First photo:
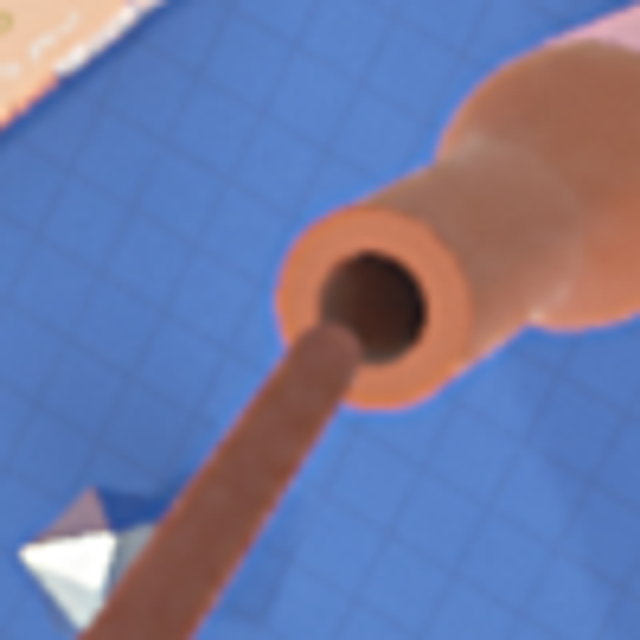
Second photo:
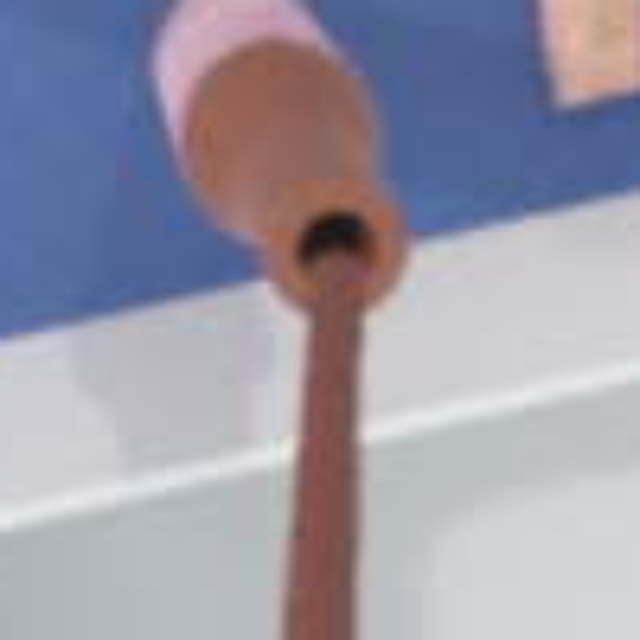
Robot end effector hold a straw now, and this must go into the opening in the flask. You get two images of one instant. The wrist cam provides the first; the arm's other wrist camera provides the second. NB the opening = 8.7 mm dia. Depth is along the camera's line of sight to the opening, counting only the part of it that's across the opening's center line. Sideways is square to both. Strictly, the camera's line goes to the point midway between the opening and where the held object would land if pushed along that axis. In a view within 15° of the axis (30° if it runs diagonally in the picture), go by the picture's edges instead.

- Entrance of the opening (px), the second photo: [337, 251]
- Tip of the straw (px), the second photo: [337, 277]
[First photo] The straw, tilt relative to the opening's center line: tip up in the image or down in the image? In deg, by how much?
Up, 9°
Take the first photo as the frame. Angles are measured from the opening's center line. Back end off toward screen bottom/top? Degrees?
Toward screen bottom, 9°
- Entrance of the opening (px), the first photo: [372, 308]
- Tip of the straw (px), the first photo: [326, 359]
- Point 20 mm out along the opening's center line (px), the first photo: [272, 368]
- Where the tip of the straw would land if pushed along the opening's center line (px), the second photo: [323, 250]
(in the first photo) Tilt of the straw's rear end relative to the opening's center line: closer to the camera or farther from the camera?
Closer
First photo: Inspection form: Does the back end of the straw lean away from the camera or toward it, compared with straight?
The back end leans 4° toward the camera.
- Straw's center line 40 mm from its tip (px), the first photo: [173, 583]
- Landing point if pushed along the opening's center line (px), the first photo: [378, 326]
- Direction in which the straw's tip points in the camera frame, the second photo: [0.02, -0.50, 0.87]
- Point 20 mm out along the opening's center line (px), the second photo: [364, 303]
